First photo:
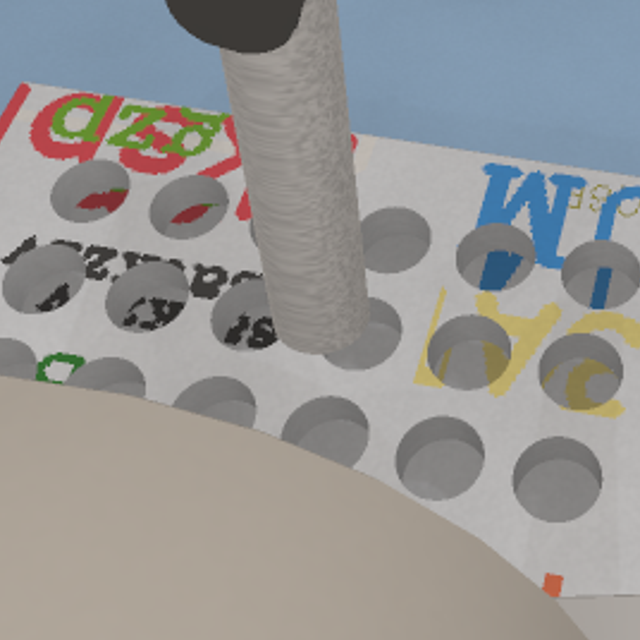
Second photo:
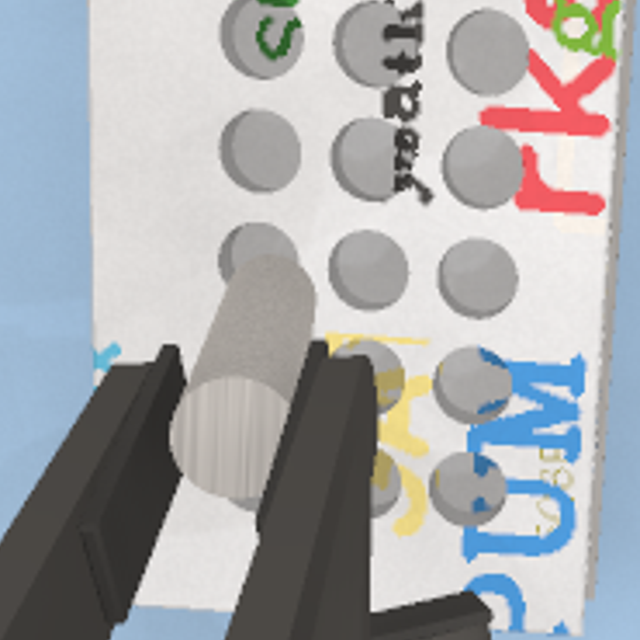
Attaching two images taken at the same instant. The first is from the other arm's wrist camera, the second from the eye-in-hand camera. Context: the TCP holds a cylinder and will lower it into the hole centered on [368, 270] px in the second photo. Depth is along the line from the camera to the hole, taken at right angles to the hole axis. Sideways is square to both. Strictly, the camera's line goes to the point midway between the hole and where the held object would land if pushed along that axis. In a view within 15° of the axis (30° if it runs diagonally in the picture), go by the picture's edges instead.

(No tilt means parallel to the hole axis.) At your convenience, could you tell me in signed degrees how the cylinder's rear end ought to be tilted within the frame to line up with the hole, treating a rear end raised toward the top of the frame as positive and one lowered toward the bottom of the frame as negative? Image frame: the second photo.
+2°
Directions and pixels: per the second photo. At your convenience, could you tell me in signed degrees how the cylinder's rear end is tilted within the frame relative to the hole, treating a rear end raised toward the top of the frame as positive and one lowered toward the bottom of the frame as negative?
-2°
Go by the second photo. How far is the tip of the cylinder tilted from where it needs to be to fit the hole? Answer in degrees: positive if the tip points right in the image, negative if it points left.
-10°
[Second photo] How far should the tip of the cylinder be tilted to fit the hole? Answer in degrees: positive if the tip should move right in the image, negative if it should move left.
+10°
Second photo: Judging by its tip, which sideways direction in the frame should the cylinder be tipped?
Right
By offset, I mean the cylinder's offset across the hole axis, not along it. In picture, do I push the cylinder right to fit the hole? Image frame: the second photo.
Yes
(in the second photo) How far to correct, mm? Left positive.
-8 mm
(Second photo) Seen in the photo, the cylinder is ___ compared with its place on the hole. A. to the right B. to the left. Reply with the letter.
B
